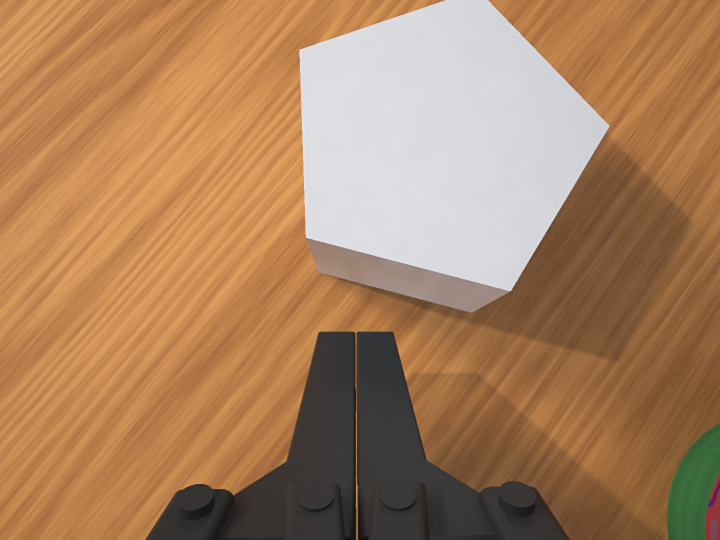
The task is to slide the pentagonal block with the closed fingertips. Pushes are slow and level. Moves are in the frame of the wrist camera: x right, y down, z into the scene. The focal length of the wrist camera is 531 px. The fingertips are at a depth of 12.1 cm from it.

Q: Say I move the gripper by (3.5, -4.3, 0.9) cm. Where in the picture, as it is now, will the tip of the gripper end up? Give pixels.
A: (499, 183)

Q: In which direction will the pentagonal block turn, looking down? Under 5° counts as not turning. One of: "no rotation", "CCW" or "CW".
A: CCW
